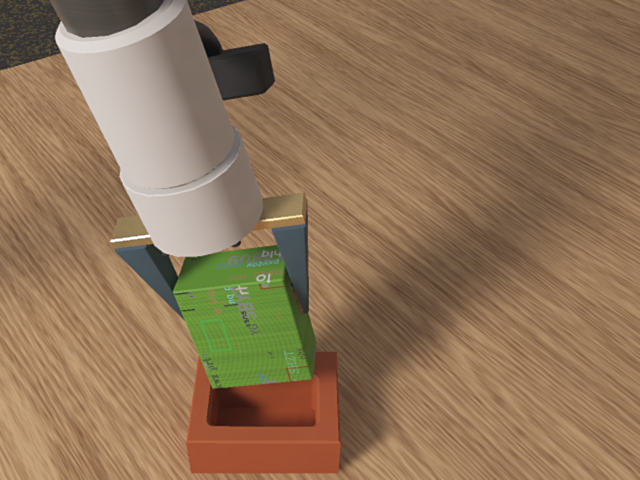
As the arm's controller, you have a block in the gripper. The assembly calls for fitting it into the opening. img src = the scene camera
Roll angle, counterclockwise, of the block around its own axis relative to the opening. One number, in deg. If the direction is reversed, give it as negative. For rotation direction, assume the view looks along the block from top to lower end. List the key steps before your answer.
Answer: Across its lower end, its midline runs from (218, 369) to (313, 360)
Matched to the opening, that would run from (217, 371) to (314, 357)
So it's rolled about 4° clockwise
=> -4
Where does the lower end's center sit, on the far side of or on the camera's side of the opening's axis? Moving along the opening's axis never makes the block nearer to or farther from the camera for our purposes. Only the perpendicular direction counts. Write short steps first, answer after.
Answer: Lower end at (265, 364), opening at (264, 399)
Gap along the axis ≈ 22.8 mm
Pushed straight in, it lands at (266, 388)
Its miss has a component of 10.8 px away from the camera
Scale that way ≈ 1.35 px/mm
Offset = 10.8 / 1.35 = 8.0 mm
=> far side
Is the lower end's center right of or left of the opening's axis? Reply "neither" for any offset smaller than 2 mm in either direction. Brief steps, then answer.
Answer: Lower end at (265, 364), opening at (264, 399)
Gap along the axis ≈ 22.8 mm
Pushed straight in, it lands at (266, 388)
Its miss has a component of 2.3 px right
Scale that way ≈ 1.66 px/mm
Offset = 2.3 / 1.66 = 1.4 mm
=> neither
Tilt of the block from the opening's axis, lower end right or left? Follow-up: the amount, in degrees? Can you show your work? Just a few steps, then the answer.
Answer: Lower end at (265, 364)
50 mm back along its center line: (243, 300)
If it were straight, that would be at (263, 306)
The difference has a component of 19.6 px left
At about 1.84 px/mm, that's 19.6 / 1.84 = 10.7 mm
Its top leans asin(10.7 / 50) = 12° that way, so its lower end points right
=> 12° right
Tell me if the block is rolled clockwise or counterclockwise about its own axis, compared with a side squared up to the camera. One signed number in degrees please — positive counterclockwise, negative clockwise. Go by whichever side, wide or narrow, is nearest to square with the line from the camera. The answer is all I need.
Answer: -20
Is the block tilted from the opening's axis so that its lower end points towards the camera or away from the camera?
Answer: towards
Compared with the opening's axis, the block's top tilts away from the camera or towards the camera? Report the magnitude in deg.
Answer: 7° away
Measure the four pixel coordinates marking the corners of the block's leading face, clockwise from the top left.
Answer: (222, 351), (315, 341), (312, 379), (213, 388)
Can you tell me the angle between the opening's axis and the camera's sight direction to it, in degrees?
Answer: 36
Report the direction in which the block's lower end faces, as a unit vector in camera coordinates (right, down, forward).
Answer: [0.20, 0.80, 0.57]
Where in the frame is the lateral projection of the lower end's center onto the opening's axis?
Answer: (263, 375)
